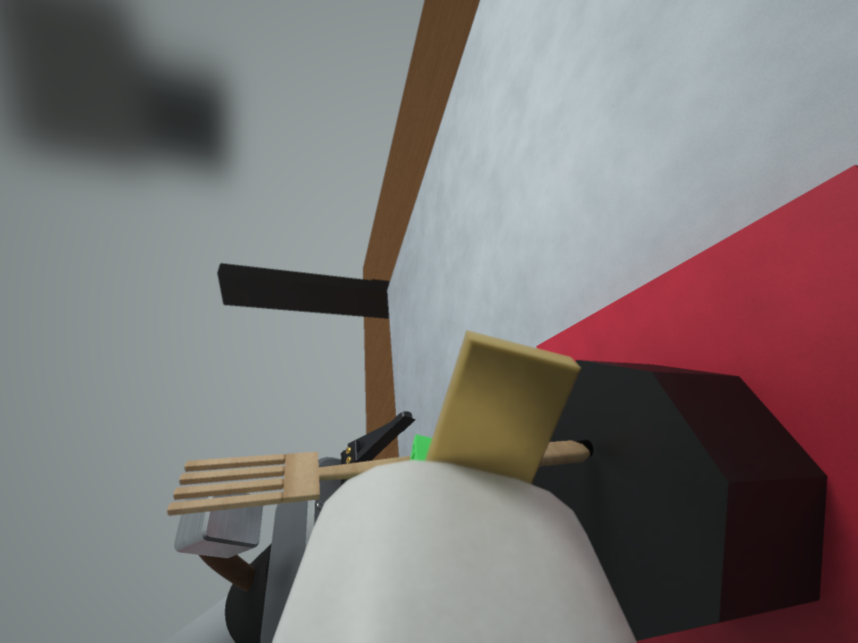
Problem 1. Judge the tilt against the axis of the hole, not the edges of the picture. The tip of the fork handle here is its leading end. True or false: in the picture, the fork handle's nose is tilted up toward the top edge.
True
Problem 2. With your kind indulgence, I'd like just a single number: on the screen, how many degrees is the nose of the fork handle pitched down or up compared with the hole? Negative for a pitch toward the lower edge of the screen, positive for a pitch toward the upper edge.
+3°
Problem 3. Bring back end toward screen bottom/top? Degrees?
Toward screen top, 3°
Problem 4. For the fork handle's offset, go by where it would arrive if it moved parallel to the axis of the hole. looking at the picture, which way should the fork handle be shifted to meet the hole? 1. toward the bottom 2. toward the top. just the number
2
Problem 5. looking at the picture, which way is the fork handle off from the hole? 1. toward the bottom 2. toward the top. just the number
1
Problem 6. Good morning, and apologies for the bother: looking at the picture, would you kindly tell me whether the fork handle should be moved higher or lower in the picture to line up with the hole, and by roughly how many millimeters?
Higher, by 1 mm
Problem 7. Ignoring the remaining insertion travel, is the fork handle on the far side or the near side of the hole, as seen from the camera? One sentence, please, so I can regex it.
It is on the near side.
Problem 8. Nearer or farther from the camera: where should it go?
farther
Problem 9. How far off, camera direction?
6 mm too close to the camera.
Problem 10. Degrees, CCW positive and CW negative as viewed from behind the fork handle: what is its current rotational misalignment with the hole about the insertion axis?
-43°
